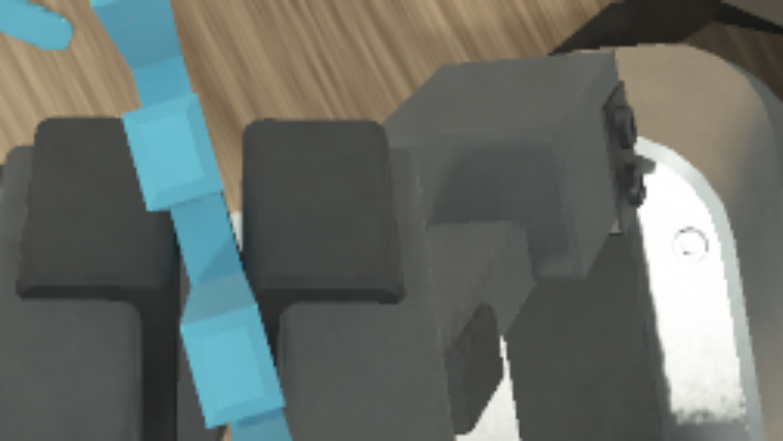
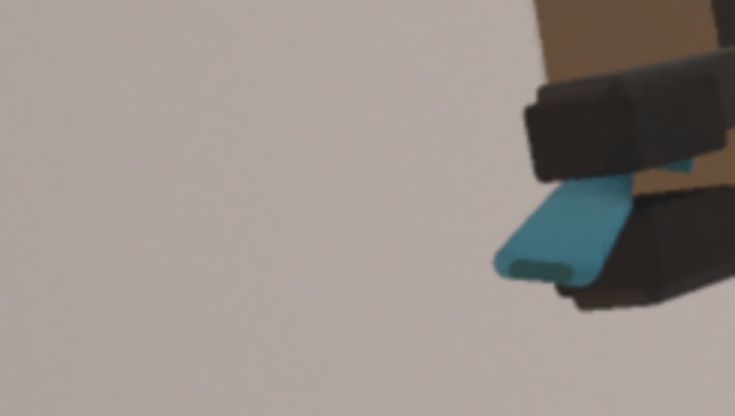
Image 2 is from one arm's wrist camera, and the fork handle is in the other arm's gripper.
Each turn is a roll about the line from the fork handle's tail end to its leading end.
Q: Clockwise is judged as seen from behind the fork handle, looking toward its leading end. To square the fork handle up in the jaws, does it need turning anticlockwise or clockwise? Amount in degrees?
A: 17° clockwise
